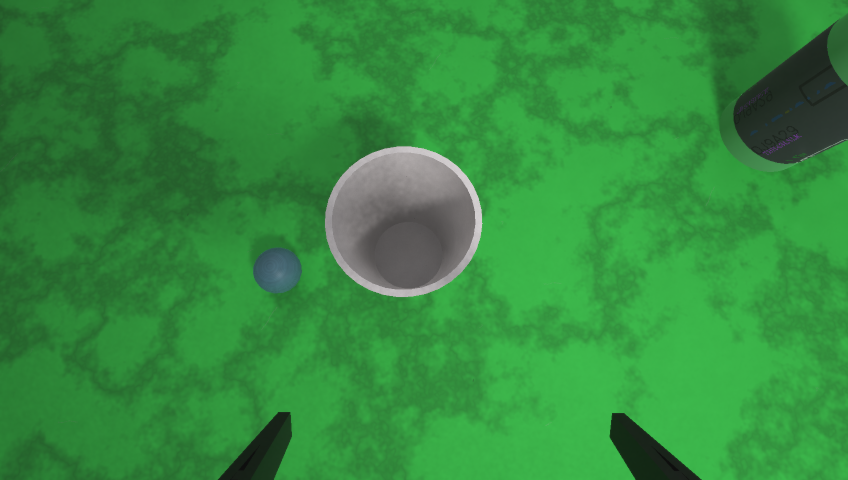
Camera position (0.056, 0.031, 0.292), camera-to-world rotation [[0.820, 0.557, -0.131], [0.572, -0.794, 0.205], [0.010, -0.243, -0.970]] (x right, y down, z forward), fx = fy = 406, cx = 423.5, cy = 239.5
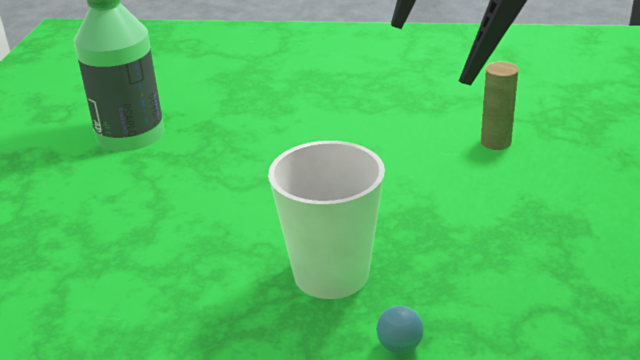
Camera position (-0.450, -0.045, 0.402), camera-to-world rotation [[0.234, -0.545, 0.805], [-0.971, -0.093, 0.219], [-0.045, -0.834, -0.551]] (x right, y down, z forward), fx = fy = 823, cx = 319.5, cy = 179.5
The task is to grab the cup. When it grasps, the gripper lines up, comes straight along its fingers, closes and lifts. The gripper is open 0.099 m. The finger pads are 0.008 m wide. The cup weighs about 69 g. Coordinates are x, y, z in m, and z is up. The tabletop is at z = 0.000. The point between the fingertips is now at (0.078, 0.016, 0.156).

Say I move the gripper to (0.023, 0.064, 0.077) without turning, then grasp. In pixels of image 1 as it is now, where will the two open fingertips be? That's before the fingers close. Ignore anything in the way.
(313, 254) and (496, 255)

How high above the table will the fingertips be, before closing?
0.077 m

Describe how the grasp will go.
It's held firmly, and lifts cleanly.
